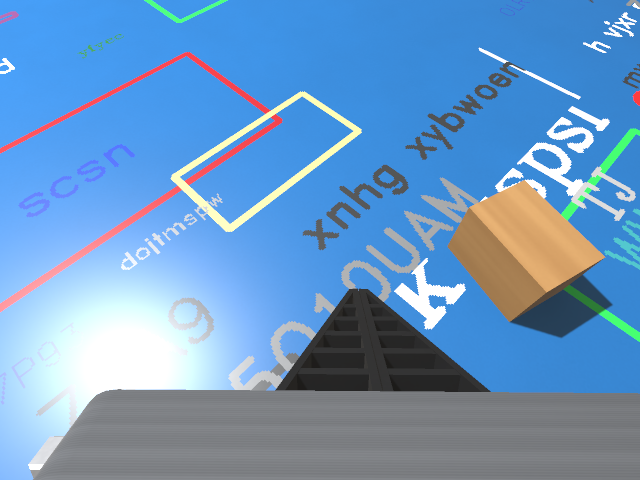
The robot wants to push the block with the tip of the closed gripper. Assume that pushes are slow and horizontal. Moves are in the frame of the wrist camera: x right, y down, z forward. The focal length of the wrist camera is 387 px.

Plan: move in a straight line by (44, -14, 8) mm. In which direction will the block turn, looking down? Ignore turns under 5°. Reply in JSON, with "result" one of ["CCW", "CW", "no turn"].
{"result": "no turn"}

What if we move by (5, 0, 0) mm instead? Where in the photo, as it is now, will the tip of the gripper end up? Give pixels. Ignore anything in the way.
(374, 308)

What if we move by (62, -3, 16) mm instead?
(548, 290)

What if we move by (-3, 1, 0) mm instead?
(347, 313)

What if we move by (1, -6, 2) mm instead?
(359, 285)
